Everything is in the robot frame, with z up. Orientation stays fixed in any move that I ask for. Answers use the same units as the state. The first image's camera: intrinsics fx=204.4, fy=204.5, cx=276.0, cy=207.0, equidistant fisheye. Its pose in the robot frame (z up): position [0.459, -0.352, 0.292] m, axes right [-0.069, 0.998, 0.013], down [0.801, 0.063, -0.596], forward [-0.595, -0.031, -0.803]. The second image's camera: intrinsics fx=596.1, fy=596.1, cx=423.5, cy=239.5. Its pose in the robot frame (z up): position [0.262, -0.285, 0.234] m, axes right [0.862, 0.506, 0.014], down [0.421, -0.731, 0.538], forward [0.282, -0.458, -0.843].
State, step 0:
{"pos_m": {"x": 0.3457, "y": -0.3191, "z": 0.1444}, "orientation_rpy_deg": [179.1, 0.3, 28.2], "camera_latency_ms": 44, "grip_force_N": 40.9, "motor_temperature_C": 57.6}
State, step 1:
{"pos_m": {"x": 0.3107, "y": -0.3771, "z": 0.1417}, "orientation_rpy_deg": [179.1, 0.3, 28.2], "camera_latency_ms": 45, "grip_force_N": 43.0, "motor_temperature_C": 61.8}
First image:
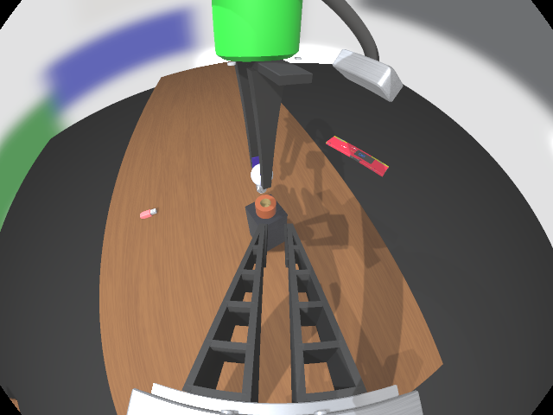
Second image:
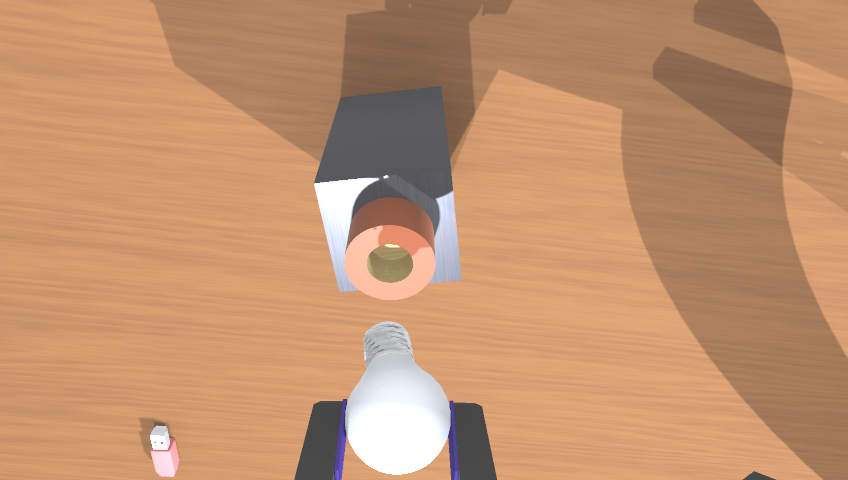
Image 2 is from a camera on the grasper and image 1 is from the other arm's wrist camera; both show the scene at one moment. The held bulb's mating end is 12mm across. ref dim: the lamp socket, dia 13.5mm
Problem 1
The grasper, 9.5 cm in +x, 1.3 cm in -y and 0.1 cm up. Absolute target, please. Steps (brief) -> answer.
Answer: Now at {"x": 0.3107, "y": -0.3771, "z": 0.1417}
Move by {"x": 0.0950, "y": -0.0130, "z": 0.0010}
x: 0.3107 + 0.0950 = 0.4057
y: -0.3771 - 0.0130 = -0.3901
z: 0.1417 + 0.0010 = 0.1427
=> {"x": 0.4057, "y": -0.3901, "z": 0.1427}

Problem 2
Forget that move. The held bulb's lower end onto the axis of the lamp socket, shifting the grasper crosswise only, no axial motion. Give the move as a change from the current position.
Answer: {"x": -0.0019, "y": 0.0035, "z": 0.0000}

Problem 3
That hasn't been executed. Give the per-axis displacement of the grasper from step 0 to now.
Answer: {"x": -0.0350, "y": -0.0580, "z": -0.0027}
